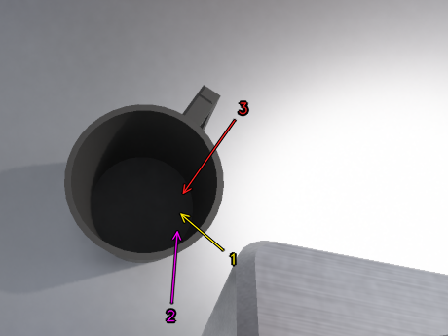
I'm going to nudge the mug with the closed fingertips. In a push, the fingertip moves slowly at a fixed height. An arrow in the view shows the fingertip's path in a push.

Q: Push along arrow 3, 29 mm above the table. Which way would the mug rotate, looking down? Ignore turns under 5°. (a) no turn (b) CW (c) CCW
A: b
